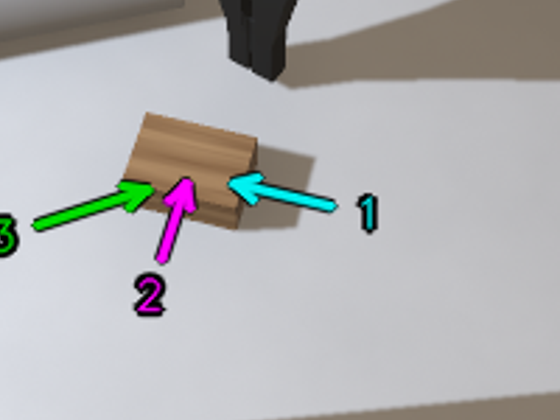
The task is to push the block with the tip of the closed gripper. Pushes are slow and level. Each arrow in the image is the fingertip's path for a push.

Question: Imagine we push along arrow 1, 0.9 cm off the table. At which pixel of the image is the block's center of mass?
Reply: (191, 171)

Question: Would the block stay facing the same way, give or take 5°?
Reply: Yes.
